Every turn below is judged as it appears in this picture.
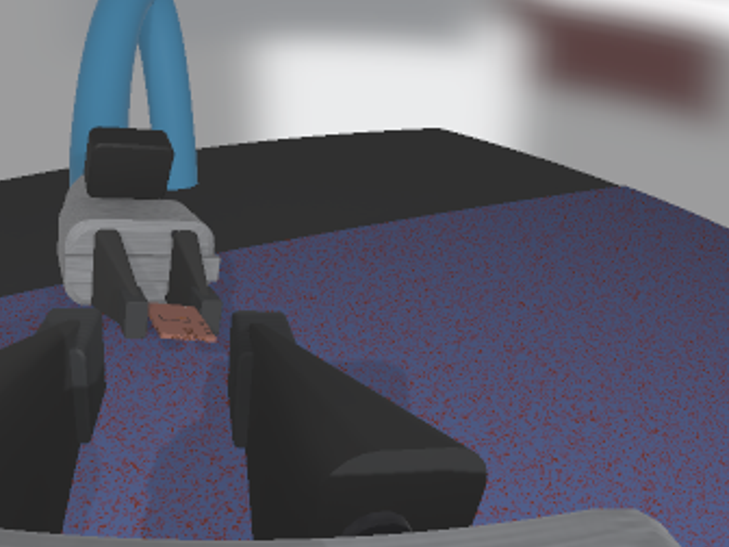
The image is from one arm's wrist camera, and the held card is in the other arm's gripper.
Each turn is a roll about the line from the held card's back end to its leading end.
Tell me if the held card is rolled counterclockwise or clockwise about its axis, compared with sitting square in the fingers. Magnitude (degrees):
clockwise, 7 degrees

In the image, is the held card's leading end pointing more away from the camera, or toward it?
toward
